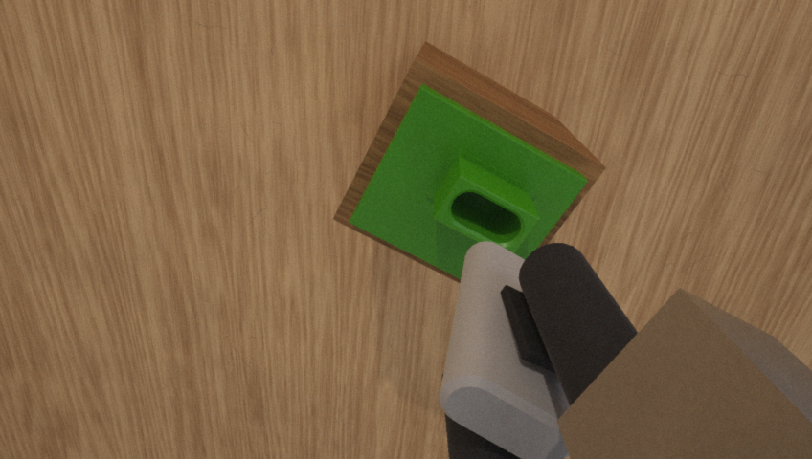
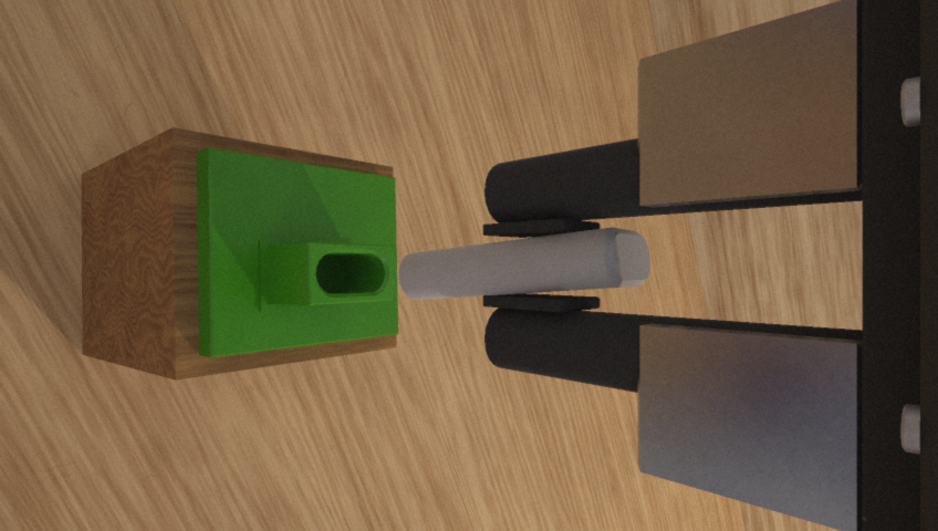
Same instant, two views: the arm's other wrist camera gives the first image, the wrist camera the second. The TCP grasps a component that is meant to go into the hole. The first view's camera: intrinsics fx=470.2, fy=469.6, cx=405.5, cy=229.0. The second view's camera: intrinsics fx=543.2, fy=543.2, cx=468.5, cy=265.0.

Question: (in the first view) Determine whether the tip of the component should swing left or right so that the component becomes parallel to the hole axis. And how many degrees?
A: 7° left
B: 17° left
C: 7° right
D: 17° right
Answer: A
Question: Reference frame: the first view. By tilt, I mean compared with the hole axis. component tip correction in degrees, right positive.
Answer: -7
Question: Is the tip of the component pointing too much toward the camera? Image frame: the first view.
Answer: No
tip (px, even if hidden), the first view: [507, 271]
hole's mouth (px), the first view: [486, 219]
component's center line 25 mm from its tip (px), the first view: [507, 330]
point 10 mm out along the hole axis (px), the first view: [488, 233]
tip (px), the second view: [427, 276]
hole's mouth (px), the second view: [354, 273]
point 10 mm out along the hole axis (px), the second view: [377, 272]
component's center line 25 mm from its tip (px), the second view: [517, 268]
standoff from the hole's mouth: 32 mm
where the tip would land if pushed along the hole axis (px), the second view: [347, 278]
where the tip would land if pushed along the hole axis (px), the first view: [495, 219]
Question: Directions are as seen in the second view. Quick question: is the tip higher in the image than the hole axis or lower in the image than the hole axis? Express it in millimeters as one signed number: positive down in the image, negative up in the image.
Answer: 2
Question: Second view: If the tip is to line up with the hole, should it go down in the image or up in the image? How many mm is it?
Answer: 2 mm up
